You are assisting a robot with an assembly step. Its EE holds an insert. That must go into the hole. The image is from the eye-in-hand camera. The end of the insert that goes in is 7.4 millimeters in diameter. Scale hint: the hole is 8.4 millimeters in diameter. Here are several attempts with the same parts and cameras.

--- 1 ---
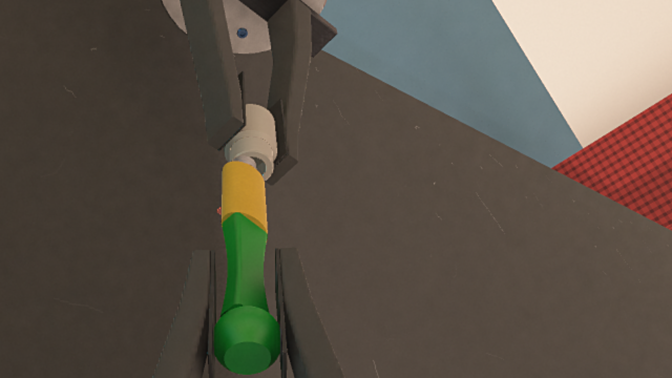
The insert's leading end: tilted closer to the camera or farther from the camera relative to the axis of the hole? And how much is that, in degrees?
3° farther
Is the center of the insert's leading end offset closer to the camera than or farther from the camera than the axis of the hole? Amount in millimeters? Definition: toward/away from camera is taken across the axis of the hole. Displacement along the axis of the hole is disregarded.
6.1 mm closer
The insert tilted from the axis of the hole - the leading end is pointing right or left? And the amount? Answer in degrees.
0°
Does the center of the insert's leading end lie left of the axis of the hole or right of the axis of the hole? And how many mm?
2.4 mm left
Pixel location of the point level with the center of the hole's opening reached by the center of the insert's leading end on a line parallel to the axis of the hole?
(242, 152)
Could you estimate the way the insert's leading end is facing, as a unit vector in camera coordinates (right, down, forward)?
[-0.03, -0.49, 0.87]
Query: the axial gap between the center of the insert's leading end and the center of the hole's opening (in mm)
6.7

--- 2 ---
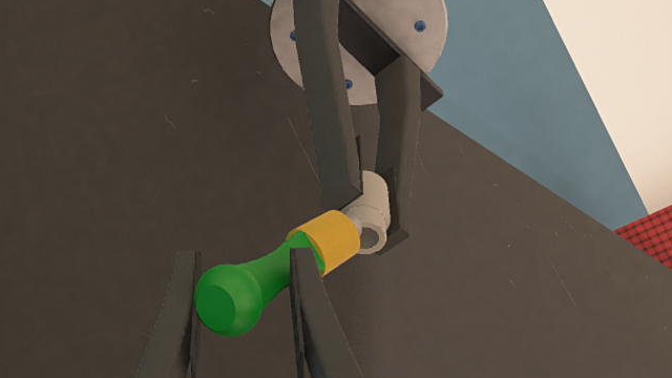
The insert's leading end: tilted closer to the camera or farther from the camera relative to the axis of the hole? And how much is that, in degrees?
26° farther
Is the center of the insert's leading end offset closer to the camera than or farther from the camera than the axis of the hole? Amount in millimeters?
7.9 mm closer
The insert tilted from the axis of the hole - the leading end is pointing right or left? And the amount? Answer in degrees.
23° right
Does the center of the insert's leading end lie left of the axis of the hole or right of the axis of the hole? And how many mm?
3.8 mm left
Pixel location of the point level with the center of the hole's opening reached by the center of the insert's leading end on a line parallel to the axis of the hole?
(350, 217)
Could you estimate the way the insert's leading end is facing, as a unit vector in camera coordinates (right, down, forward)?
[0.49, -0.10, 0.87]
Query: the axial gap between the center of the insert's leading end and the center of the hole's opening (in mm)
4.4
